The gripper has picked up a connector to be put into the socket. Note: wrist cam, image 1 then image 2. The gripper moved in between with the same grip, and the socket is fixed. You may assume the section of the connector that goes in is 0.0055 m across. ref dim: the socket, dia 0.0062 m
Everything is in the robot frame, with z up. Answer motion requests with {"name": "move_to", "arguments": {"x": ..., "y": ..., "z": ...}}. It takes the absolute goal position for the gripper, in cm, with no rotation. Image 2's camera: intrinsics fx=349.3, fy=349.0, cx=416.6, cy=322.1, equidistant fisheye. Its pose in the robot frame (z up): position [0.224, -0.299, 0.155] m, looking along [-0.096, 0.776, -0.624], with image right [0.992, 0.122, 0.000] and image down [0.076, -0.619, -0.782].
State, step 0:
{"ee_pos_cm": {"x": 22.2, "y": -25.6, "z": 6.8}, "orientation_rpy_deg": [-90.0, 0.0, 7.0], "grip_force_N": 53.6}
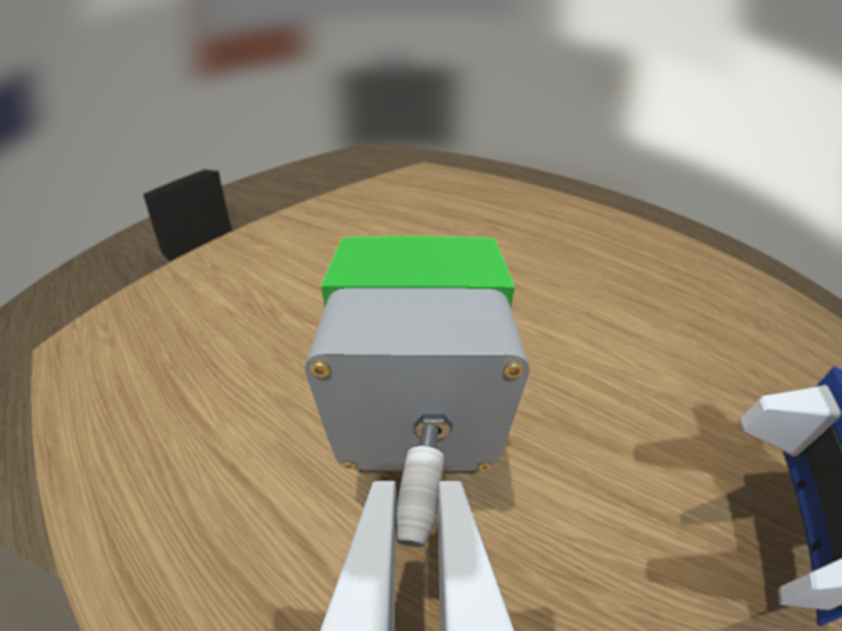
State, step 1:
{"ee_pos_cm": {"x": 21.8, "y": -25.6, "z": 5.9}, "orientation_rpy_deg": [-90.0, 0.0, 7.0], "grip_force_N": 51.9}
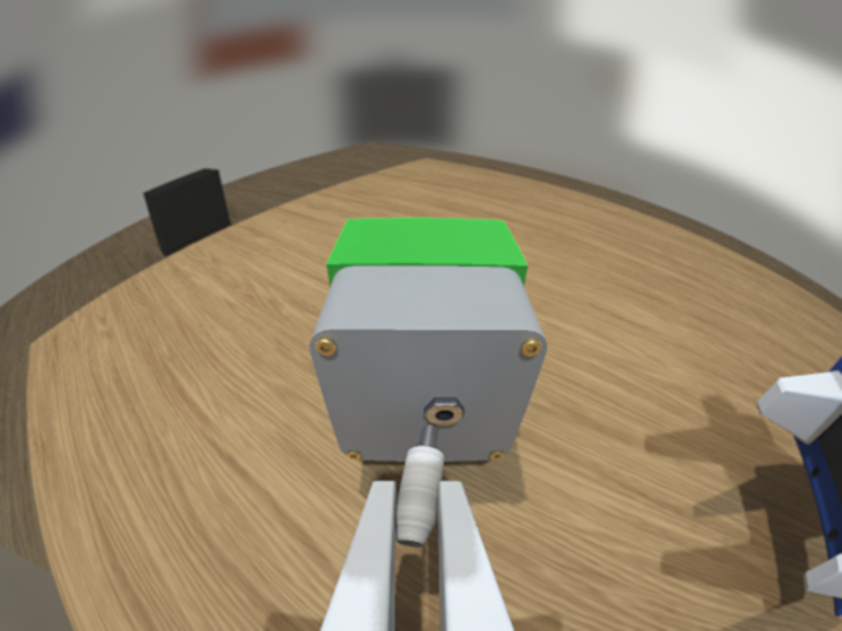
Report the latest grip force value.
51.9 N
